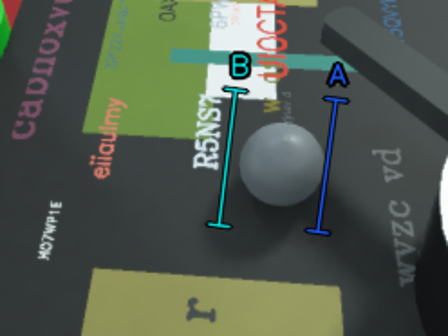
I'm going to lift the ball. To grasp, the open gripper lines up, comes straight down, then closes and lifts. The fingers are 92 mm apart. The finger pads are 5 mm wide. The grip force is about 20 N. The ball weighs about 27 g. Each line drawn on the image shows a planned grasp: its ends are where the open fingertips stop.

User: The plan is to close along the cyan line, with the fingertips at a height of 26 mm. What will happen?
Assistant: The fingers miss it, and close on air.
